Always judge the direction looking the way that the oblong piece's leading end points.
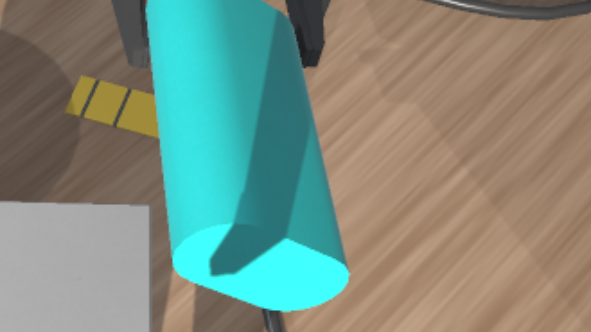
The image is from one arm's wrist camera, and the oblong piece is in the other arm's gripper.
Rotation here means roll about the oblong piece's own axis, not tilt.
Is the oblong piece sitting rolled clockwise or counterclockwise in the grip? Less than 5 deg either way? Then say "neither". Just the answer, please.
counterclockwise
